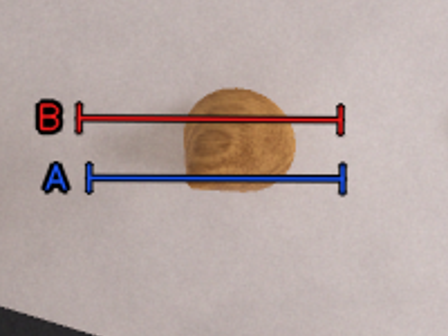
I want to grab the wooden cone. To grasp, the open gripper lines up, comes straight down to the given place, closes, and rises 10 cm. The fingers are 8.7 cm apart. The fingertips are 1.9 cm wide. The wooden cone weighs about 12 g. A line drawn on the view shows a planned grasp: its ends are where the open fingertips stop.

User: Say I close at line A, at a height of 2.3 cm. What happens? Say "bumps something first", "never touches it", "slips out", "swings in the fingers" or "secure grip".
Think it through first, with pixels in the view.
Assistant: Open fingertips: (89, 177) and (342, 179)
Way in: clear.
The fingers overlap it by 1.7 cm from their tips.
Width at the pads: 1.9 cm
Once gripped, the pads press on it about 25° from head-on.
Weight: about 12 g
Center of mass: (228, 151), 0.3 cm horizontally from the middle of where it's gripped
The pads can hold that.
Answer: secure grip
